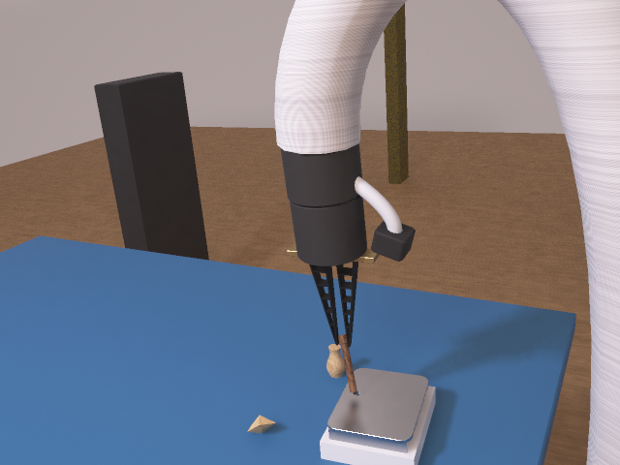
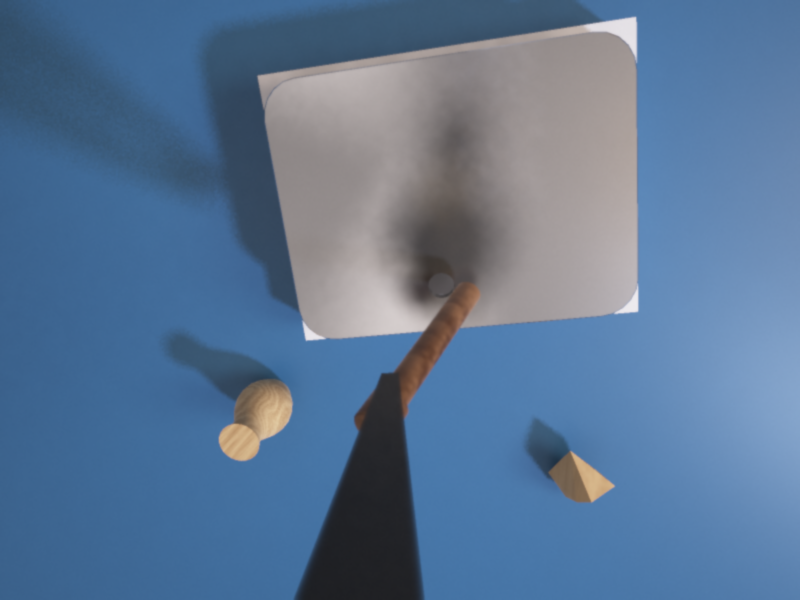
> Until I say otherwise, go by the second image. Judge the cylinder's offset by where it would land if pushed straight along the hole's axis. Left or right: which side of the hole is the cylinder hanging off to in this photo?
right
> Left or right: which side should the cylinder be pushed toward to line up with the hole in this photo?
left
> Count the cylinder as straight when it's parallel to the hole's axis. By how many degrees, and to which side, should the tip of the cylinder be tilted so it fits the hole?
23° to the left
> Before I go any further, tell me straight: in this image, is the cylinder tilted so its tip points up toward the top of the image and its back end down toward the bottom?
Yes
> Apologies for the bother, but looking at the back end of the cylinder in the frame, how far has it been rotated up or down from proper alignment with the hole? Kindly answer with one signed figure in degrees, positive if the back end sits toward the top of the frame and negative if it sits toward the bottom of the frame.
-20°
